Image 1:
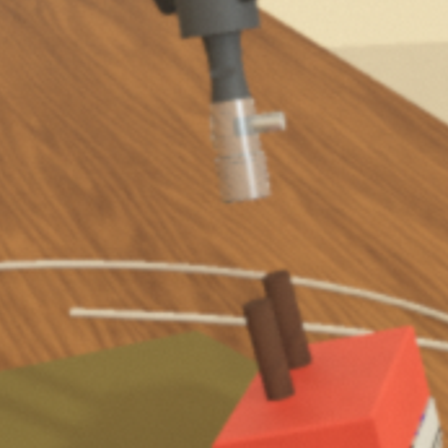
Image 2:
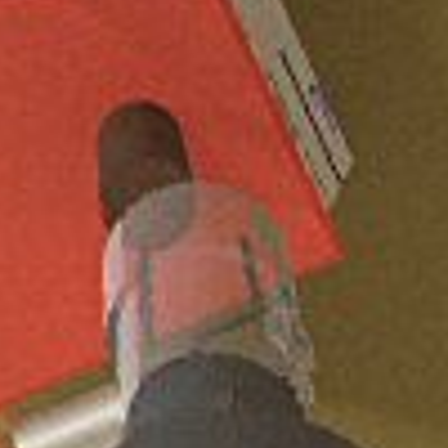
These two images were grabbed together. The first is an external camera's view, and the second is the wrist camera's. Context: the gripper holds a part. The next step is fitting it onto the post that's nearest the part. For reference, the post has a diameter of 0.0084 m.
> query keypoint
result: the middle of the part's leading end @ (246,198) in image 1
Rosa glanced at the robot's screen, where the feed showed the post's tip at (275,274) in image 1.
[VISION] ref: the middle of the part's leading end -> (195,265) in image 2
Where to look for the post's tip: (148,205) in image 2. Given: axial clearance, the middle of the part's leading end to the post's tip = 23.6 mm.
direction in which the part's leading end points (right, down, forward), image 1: [0.15, 0.97, 0.17]
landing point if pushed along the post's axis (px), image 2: (182,200)
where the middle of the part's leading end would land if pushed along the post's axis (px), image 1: (266,275)
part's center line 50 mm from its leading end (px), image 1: (219,24)
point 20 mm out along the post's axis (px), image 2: (156,259)

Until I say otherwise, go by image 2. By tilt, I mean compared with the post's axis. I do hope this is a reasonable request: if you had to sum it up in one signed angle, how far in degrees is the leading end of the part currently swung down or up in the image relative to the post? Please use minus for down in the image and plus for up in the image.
+10°
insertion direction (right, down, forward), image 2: [0.04, -0.22, 0.97]

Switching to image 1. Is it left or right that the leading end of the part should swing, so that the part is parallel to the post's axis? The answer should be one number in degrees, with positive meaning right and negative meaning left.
+6

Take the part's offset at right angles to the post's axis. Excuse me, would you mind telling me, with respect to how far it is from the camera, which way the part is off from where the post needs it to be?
Too far from the camera
